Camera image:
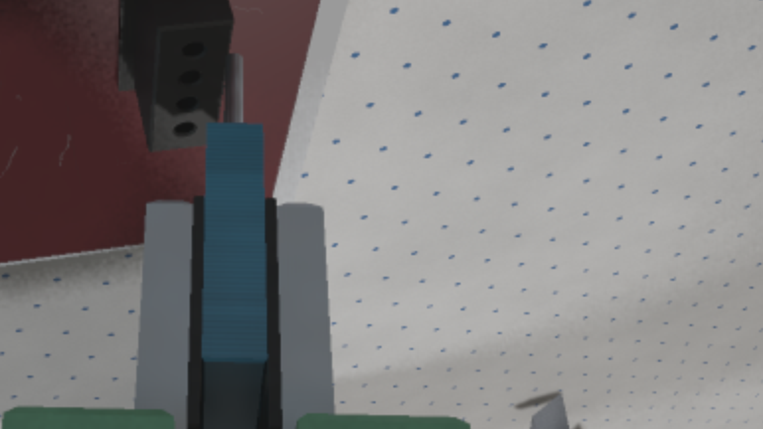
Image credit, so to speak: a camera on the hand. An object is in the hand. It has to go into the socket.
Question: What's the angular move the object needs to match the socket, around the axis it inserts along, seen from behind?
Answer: 4 degrees clockwise
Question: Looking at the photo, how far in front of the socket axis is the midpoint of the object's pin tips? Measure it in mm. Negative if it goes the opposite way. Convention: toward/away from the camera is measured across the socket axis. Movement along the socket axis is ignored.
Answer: -1.3
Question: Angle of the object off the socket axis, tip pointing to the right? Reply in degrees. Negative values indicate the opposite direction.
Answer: 12
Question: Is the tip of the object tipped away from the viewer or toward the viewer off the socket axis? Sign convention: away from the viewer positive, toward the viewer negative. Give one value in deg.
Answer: 3
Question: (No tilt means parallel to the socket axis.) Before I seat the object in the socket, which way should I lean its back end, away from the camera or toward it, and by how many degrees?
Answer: Away from the camera, by 3 degrees.
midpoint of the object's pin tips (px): [232, 98]
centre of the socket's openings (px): [189, 92]
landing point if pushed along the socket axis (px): [229, 88]
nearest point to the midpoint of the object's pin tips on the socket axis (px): [191, 103]
